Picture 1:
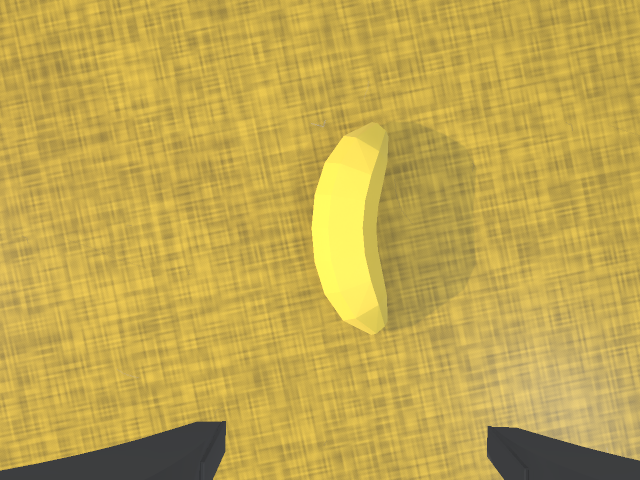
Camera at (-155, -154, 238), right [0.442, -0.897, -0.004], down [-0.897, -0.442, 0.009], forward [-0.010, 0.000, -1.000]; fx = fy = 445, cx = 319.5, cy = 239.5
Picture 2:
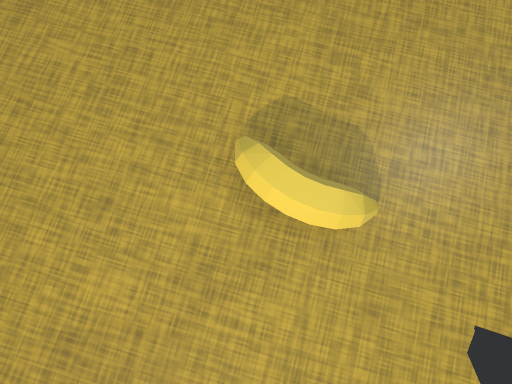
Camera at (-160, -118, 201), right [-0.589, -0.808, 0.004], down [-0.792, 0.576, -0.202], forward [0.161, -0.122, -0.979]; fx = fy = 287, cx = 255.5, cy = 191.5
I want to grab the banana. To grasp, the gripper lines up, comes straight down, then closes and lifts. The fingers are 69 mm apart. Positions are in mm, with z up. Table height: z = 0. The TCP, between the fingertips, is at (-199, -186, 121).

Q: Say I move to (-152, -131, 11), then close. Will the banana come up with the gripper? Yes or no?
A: No
